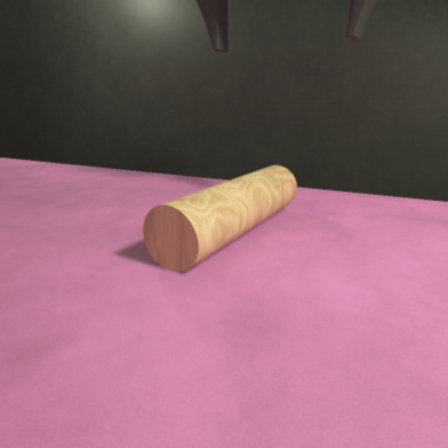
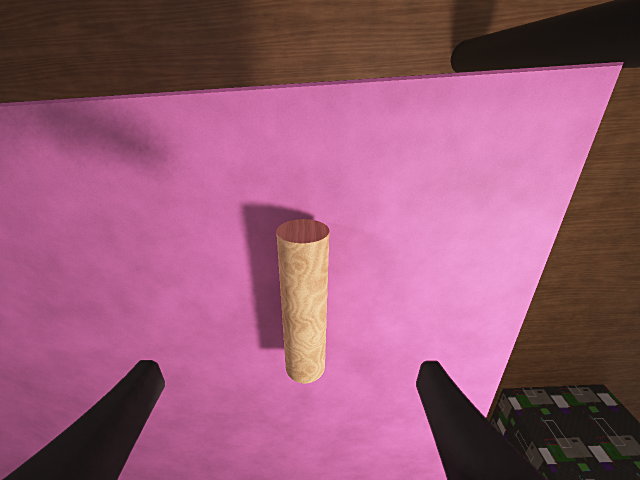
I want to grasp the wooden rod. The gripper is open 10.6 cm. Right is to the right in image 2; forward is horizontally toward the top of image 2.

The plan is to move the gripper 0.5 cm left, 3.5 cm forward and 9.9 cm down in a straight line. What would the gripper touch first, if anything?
Nothing
